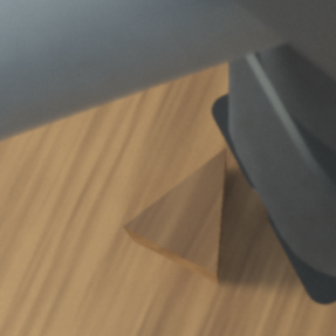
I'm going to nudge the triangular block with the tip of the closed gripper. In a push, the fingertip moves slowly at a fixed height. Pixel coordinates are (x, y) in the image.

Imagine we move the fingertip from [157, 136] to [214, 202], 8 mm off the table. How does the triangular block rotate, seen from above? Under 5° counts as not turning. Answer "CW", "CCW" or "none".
CW
